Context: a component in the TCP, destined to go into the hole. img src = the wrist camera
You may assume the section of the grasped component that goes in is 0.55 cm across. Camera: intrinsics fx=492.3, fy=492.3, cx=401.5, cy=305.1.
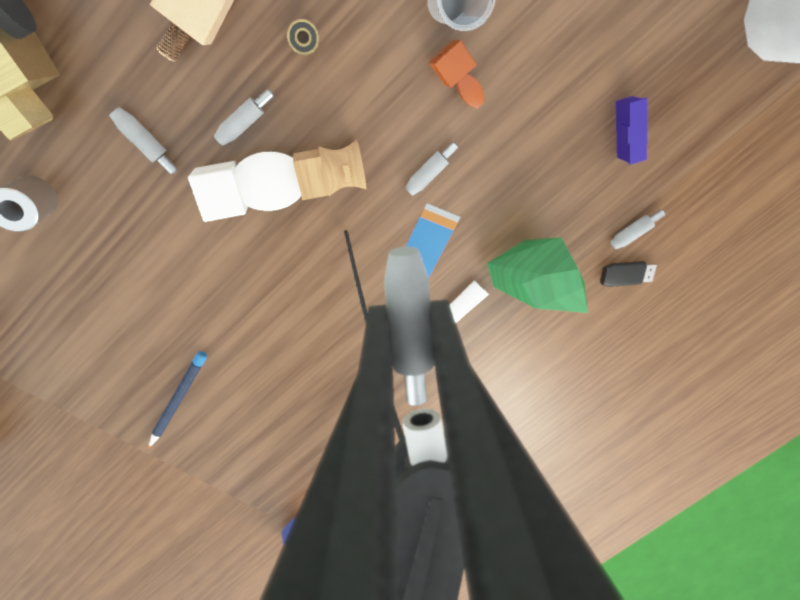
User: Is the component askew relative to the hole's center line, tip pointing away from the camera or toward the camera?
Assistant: Away
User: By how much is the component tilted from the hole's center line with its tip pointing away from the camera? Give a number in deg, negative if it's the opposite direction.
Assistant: 4
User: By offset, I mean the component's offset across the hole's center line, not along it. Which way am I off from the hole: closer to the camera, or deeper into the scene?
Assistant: Deeper into the scene.
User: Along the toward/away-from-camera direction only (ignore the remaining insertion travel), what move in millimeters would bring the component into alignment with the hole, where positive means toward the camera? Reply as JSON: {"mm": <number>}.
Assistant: {"mm": 1.7}
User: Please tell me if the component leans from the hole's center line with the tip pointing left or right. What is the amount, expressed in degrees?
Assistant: Left, 4 degrees
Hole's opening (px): (421, 419)
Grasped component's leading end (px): (416, 401)
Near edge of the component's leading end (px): (417, 405)
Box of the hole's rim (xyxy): [409, 412, 433, 426]
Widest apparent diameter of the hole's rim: 24 px
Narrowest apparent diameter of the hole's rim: 14 px
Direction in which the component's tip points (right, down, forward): [0.08, 0.91, 0.41]
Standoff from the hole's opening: 4.5 mm
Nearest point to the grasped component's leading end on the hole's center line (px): (419, 404)
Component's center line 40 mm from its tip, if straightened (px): (389, 252)
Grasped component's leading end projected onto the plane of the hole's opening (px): (419, 416)
